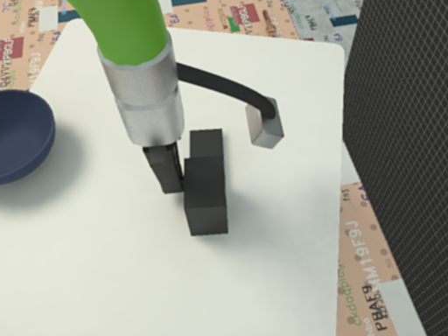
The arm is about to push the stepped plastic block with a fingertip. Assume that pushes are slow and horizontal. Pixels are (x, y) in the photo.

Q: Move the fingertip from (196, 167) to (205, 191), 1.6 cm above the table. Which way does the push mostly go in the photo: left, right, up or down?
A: down

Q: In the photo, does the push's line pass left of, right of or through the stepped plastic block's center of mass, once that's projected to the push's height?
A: Through it

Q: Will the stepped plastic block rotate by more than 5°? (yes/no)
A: no
